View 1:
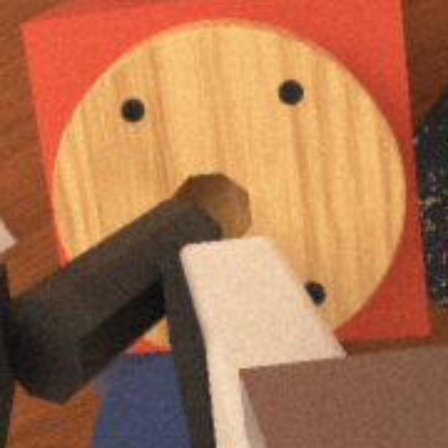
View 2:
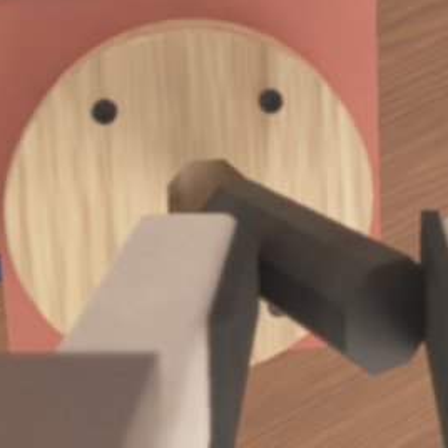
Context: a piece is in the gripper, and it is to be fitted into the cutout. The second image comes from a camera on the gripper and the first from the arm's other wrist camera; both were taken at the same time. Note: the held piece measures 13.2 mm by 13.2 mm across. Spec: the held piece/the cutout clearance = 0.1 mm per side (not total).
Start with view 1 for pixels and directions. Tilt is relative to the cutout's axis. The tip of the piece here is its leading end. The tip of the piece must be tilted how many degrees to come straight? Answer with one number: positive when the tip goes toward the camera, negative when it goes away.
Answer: -7°
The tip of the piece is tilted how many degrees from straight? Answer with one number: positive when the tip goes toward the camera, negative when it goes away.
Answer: +7°
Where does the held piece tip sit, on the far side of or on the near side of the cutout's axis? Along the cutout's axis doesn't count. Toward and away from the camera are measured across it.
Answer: far side
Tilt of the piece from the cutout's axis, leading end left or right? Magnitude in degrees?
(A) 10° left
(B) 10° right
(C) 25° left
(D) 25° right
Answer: D
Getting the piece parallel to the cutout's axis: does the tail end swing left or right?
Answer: right
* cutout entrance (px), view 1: (210, 212)
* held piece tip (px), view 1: (185, 240)
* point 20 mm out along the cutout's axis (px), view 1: (206, 256)
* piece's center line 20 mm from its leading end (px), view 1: (114, 293)
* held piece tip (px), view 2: (235, 225)
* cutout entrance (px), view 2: (208, 200)
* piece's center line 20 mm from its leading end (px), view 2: (310, 268)
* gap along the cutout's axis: 12 mm
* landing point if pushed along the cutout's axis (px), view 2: (230, 197)
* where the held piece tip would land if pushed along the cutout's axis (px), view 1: (189, 214)
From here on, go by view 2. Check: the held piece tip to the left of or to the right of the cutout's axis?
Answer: right
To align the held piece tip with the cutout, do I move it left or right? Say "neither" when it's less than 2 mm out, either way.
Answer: left
